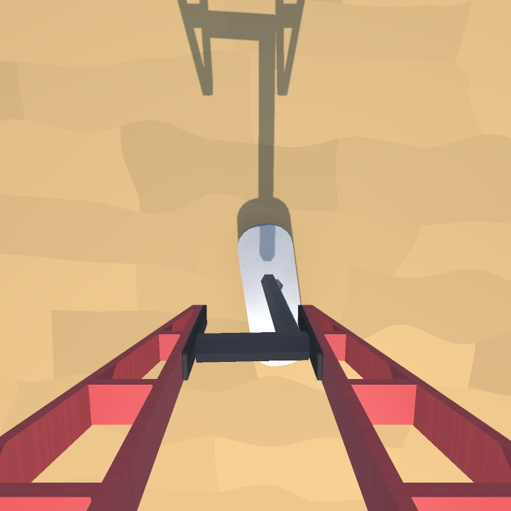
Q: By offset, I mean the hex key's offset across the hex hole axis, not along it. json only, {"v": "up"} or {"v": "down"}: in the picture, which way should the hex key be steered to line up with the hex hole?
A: {"v": "down"}

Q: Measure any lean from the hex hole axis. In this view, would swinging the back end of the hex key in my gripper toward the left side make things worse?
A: No

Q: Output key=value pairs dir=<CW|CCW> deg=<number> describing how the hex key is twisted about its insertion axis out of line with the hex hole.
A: dir=CW deg=8

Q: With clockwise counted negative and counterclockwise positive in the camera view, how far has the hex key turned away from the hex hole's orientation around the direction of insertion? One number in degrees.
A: -8°

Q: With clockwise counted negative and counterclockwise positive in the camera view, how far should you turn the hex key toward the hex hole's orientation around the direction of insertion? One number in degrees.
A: +8°

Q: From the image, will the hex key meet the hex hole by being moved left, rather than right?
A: No

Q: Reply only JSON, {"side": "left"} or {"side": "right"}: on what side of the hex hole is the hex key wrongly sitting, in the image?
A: {"side": "left"}
